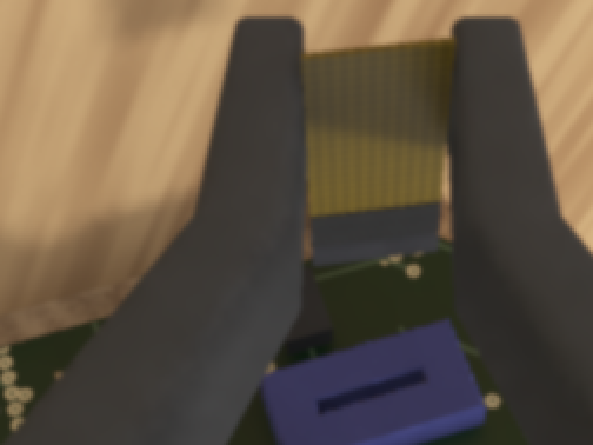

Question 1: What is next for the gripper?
Roll the gripped strip 10.6 degrees counterclockwise, as seen from its back end. Then guide it straight in.
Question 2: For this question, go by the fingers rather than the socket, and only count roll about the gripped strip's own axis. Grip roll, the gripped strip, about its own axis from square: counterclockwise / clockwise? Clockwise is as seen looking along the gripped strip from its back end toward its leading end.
counterclockwise
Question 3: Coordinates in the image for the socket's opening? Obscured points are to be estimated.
x=371, y=390
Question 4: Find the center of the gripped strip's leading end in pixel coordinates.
x=374, y=254
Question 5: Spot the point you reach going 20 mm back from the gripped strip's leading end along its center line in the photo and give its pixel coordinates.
x=376, y=152
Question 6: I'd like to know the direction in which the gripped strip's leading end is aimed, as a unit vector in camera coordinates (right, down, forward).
[-0.01, 0.56, 0.83]
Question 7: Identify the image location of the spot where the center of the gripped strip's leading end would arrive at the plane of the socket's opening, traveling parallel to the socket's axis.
x=371, y=390
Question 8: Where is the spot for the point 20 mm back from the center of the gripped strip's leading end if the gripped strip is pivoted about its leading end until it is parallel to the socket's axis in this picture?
x=377, y=147
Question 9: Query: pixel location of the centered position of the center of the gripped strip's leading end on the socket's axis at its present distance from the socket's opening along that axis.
x=374, y=254
